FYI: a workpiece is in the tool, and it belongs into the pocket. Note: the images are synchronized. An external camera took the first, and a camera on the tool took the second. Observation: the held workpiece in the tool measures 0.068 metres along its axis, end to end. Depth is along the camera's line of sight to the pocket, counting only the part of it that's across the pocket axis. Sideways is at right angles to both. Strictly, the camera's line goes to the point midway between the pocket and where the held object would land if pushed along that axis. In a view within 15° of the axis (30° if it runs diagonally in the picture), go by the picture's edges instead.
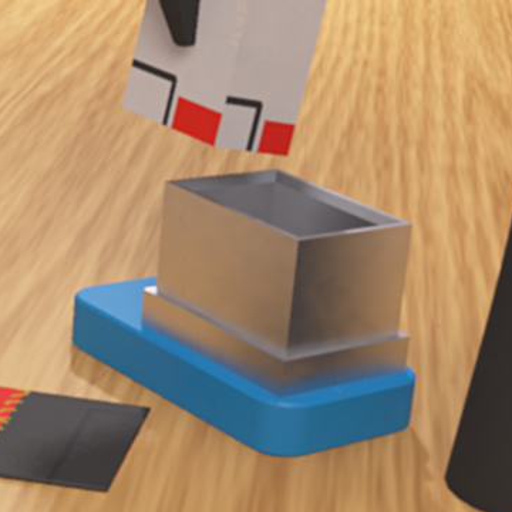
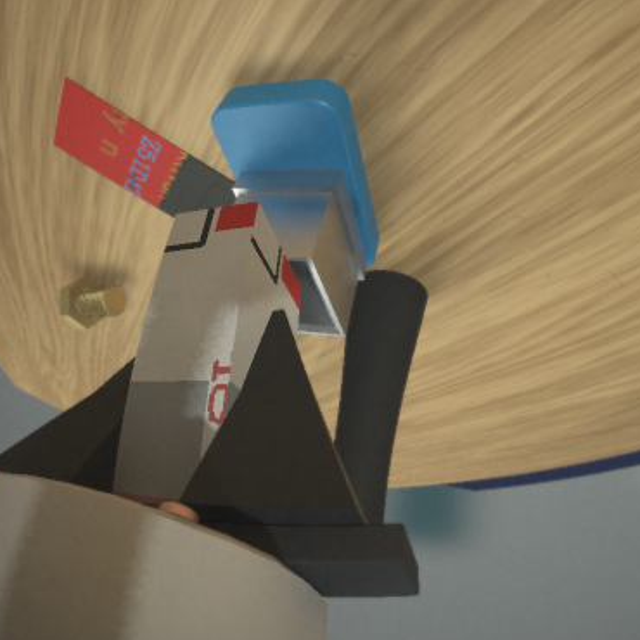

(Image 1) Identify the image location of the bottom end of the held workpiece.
(203, 131)

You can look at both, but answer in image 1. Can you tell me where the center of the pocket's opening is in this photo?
(287, 202)

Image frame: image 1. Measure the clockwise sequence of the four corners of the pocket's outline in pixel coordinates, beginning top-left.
(186, 183), (276, 173), (390, 220), (300, 233)

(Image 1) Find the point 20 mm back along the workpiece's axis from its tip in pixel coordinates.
(223, 50)

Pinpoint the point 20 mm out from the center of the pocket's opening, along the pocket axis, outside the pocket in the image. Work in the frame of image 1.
(296, 116)

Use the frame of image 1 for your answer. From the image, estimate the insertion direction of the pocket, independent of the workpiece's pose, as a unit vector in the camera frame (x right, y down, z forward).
[-0.12, 0.93, 0.33]

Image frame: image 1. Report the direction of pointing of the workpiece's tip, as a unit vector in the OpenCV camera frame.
[-0.25, 0.94, 0.22]

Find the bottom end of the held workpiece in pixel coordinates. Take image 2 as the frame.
(242, 253)

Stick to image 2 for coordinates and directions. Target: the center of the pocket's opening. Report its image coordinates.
(282, 299)

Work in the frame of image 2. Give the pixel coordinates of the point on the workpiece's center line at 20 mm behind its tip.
(230, 318)

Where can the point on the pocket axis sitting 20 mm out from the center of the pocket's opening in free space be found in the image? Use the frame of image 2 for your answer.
(266, 352)

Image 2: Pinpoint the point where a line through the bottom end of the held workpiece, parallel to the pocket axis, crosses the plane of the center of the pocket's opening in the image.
(251, 232)

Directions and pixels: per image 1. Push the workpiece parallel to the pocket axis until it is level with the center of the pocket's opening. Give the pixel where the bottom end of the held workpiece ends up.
(201, 161)

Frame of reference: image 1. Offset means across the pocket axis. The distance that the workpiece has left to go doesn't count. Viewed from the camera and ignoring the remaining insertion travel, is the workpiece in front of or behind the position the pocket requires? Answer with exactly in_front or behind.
behind

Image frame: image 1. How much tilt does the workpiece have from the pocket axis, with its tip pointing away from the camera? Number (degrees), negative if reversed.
-6

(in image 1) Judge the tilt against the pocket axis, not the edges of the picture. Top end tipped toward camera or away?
away

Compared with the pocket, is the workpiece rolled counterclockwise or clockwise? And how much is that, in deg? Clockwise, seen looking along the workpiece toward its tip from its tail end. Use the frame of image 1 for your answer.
0°

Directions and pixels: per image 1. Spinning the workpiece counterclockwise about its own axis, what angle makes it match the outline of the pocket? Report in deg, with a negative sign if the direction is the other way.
0

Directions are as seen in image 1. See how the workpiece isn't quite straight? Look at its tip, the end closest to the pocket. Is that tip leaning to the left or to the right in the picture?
Left

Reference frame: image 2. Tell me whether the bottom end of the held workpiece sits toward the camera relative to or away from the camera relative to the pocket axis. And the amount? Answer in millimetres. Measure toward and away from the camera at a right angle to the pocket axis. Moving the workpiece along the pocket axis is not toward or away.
Toward, 31 mm

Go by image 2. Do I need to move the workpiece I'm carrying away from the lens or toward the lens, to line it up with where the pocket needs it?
I need to move it away from the lens.
